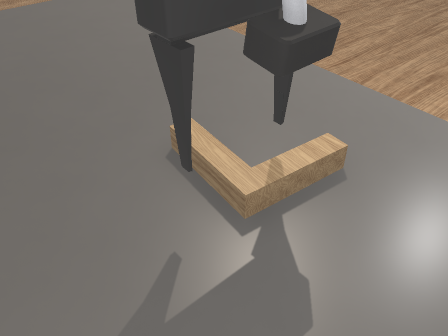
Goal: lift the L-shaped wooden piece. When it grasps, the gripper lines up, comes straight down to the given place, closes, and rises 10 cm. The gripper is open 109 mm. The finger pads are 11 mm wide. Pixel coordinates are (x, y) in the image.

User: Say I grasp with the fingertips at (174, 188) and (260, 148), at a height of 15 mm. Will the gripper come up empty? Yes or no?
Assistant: No
